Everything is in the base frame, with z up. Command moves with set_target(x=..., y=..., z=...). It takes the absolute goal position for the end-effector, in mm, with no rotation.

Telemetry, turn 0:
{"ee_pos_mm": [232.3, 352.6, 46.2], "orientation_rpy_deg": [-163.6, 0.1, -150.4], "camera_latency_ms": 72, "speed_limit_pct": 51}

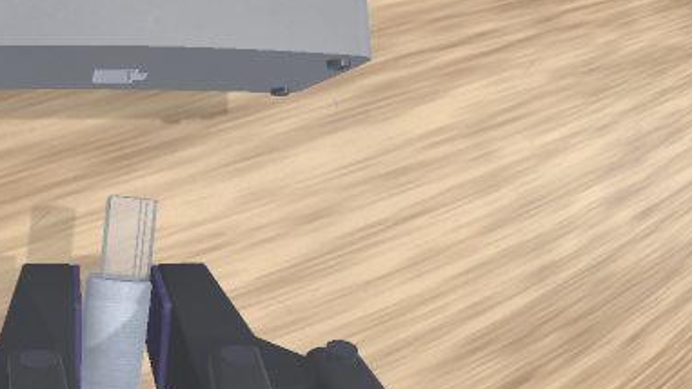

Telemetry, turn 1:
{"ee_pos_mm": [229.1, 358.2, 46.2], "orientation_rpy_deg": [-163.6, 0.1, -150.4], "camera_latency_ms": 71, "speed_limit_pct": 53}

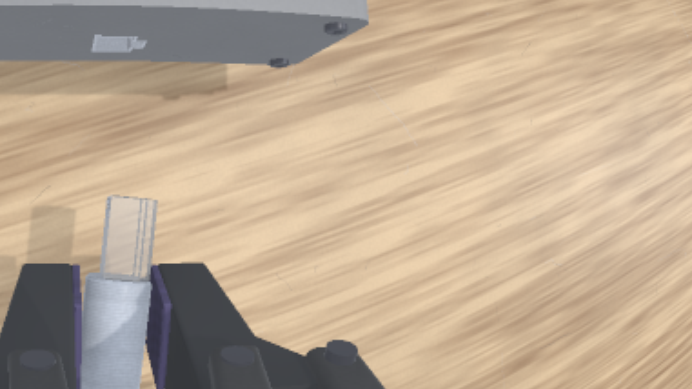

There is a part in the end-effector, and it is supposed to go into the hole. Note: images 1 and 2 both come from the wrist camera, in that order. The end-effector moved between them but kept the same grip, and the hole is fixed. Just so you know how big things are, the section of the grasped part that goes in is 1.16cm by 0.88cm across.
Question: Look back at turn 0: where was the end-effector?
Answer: [232.3, 352.6, 46.2]

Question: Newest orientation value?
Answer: [-163.6, 0.1, -150.4]
